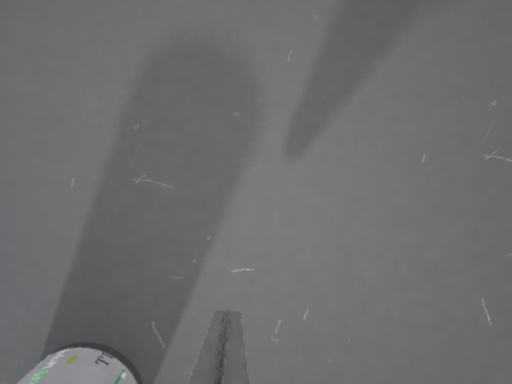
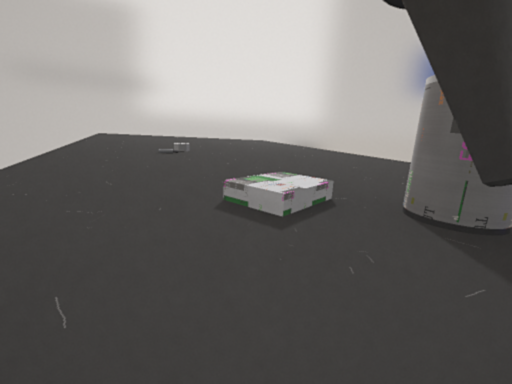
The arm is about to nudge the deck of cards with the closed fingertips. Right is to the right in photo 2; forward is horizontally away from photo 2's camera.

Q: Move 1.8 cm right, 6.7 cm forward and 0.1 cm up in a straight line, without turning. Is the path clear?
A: Yes
